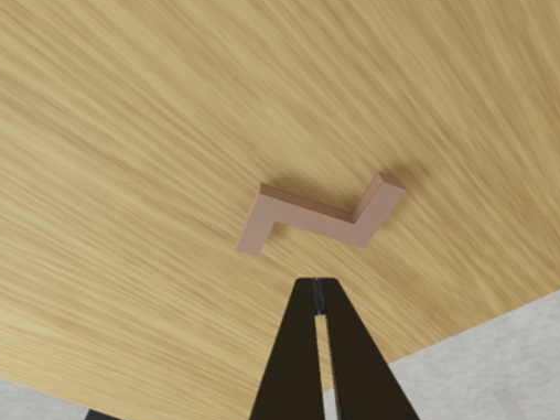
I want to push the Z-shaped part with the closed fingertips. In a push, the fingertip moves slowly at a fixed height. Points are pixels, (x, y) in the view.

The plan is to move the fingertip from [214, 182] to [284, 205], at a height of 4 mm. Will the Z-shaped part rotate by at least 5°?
No
